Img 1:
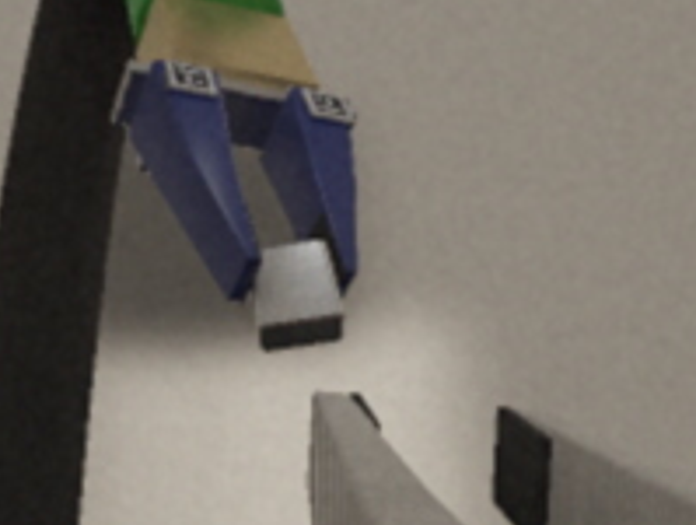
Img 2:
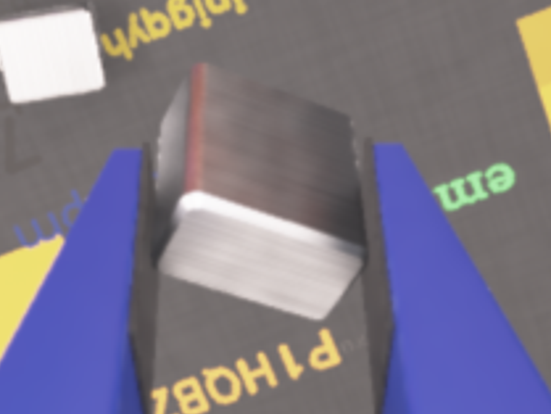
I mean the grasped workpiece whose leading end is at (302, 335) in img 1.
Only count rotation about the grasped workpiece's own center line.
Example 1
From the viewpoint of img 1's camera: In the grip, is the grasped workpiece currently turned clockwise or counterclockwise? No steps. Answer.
counterclockwise
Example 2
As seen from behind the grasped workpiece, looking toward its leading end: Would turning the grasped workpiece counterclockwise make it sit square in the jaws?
yes
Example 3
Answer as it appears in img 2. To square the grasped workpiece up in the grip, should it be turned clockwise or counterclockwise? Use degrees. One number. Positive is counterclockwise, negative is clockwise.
25.4
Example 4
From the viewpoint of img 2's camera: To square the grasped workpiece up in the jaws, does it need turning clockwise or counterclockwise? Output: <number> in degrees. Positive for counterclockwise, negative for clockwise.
25.4
